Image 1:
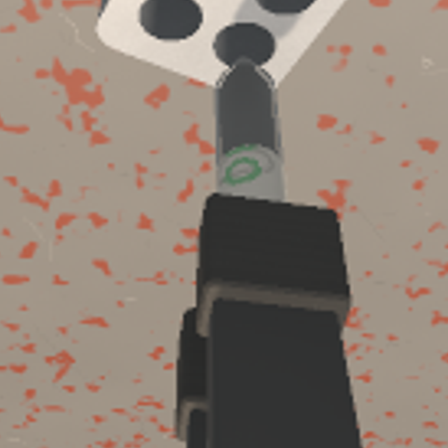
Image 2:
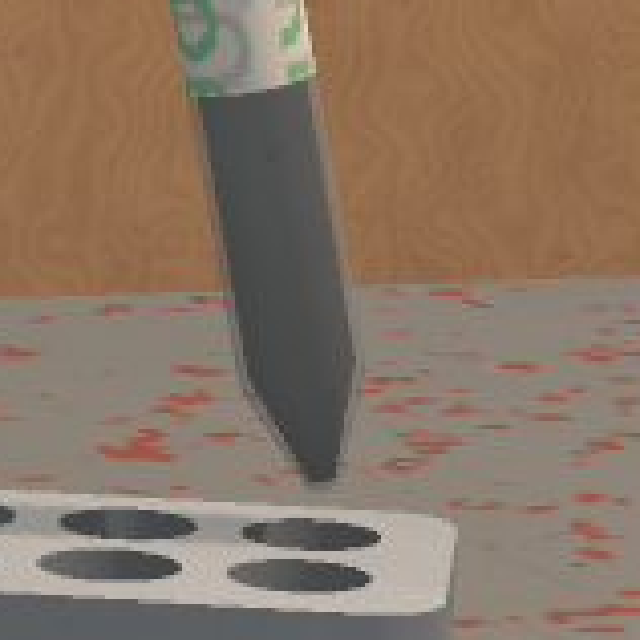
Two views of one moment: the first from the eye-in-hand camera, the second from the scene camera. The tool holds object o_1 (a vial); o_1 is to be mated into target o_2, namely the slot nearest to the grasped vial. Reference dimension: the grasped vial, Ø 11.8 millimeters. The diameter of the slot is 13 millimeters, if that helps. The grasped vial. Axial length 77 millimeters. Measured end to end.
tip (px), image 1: (243, 63)
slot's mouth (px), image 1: (244, 46)
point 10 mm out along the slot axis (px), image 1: (244, 78)
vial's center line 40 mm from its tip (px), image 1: (250, 178)
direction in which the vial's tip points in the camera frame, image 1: [-0.07, -0.70, 0.71]
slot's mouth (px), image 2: (311, 534)
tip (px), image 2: (323, 487)
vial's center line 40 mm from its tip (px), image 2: (247, 66)
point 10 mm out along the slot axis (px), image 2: (315, 427)
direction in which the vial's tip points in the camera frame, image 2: [0.17, 0.97, 0.14]
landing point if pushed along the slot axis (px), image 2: (321, 534)
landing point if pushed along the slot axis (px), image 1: (243, 49)
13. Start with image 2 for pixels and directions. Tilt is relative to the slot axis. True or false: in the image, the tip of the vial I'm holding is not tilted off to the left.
True
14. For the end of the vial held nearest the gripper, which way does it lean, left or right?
left
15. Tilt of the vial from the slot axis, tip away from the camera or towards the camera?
away
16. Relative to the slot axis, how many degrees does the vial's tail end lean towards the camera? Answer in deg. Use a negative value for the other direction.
4
